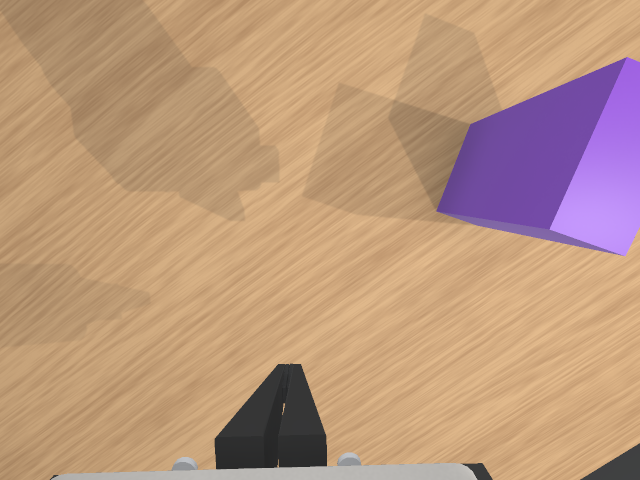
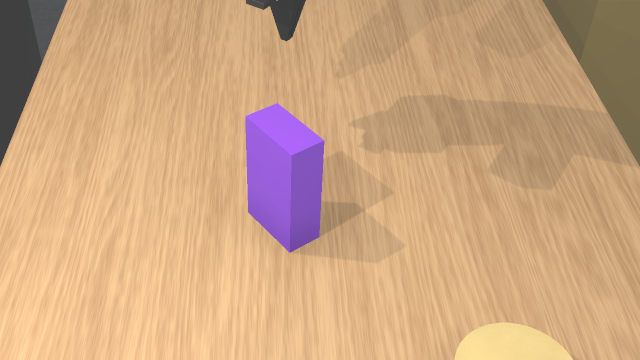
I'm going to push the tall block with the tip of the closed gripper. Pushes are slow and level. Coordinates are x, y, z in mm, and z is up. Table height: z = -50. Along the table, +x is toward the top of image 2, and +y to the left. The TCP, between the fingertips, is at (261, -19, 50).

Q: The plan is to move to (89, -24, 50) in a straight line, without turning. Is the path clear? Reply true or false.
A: false
